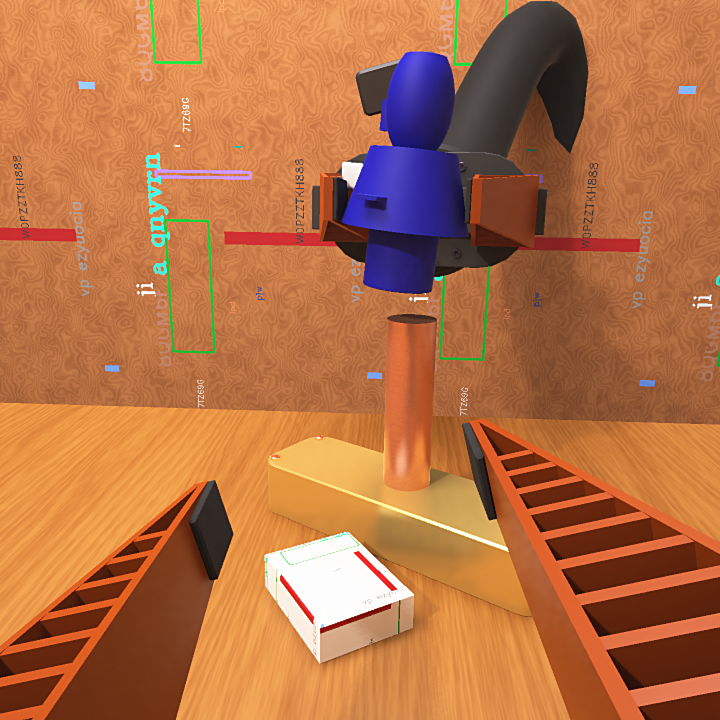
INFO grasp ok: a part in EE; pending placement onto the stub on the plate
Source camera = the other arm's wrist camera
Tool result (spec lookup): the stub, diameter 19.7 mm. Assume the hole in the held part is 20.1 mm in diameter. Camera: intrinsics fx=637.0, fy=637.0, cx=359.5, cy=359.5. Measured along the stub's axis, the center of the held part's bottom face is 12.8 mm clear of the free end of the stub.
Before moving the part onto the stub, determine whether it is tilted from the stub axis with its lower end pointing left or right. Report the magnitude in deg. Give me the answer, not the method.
Left, 5 degrees
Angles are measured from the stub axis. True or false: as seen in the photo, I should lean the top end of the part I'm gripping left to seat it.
True
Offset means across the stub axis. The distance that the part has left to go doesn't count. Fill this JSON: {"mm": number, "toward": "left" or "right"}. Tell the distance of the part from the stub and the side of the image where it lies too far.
{"mm": 6.1, "toward": "left"}
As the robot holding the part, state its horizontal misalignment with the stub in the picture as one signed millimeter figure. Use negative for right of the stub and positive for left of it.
+6.1 mm
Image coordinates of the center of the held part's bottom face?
(397, 286)
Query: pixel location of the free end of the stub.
(412, 318)
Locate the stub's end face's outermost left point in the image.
(387, 318)
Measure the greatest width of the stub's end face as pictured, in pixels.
50 px
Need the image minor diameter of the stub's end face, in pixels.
10 px
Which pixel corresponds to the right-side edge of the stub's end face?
(437, 319)
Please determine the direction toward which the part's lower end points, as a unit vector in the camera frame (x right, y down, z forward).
[-0.11, 0.96, 0.27]
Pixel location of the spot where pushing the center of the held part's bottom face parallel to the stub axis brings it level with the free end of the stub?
(396, 319)
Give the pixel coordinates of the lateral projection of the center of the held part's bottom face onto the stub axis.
(413, 286)
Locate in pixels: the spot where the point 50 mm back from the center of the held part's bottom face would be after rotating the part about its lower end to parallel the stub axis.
(401, 150)
